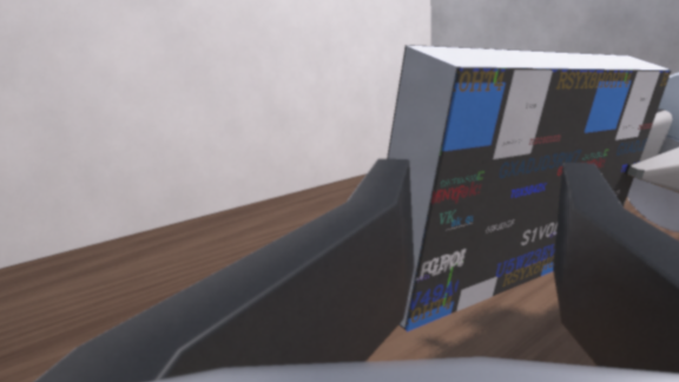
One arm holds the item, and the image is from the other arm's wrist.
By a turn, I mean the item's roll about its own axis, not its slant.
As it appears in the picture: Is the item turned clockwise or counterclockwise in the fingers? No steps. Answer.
clockwise
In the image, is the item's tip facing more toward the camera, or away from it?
toward
